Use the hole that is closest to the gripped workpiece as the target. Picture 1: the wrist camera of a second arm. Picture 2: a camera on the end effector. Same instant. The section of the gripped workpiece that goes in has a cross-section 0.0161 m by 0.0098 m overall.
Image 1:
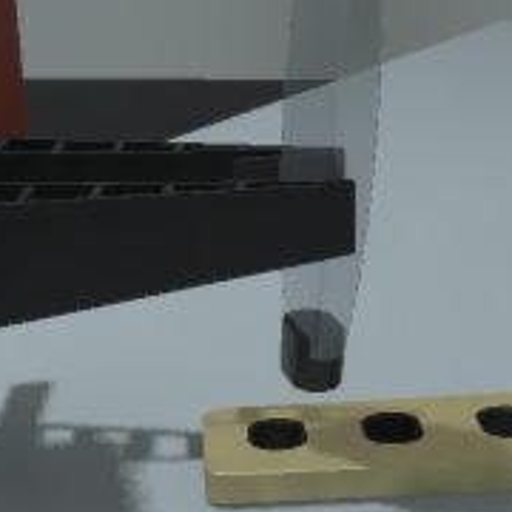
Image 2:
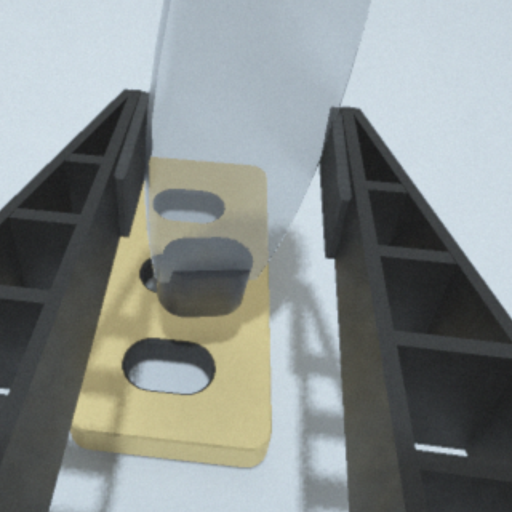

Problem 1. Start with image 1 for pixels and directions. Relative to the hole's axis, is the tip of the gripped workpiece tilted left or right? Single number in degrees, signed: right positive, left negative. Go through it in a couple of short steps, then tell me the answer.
Tip at [310, 375]
50 mm back along its center line: [329, 108]
If it were straight, that would be at [310, 102]
The difference has a component of 18.4 px right
At about 5.85 px/mm, that's 18.4 / 5.85 = 3.1 mm
Its tail end leans asin(3.1 / 50) = 4° that way, so its tip points left
Final answer: -4
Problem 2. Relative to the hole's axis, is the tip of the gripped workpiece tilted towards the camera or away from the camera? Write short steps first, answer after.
If it were straight, the gripped workpiece would be seen about 71° from end-on
It's seen about 66° from end-on
Its tail end leans 71 - 66 = 5° towards the camera, so its tip points away from the camera
Final answer: away
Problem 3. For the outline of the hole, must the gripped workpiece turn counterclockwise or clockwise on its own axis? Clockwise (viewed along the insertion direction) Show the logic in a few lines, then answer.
Across its tip, its midline runs from [287, 378] to [333, 373]
Matched to the hole, that would run from [285, 375] to [334, 375]
So it's rolled about 15° counterclockwise
Final answer: clockwise
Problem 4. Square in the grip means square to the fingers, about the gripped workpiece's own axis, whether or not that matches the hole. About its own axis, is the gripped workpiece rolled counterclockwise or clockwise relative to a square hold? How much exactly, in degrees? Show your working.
Across its tip, its midline runs from [287, 378] to [333, 373]
Square in the fingers, that would run from [285, 375] to [334, 376]
So it's rolled about 17° counterclockwise
Final answer: counterclockwise, 17°
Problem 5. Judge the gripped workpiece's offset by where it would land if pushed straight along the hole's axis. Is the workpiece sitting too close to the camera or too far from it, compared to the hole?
Too close
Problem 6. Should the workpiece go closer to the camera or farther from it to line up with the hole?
Farther
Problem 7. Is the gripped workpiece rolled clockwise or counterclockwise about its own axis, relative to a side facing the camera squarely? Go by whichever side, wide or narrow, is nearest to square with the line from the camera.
counterclockwise
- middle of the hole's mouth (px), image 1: [276, 433]
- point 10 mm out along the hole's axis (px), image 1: [276, 386]
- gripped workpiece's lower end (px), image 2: [199, 296]
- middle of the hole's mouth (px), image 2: [168, 365]
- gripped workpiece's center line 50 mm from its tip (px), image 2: [255, 53]
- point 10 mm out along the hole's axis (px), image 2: [170, 333]
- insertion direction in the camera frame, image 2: [-0.03, 0.78, 0.63]
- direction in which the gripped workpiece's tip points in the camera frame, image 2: [-0.13, 0.80, 0.58]
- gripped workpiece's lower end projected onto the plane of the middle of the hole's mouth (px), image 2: [195, 340]
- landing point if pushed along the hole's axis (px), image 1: [310, 440]
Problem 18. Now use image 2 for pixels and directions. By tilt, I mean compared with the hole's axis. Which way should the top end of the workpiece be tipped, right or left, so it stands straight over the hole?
It should be tipped left.
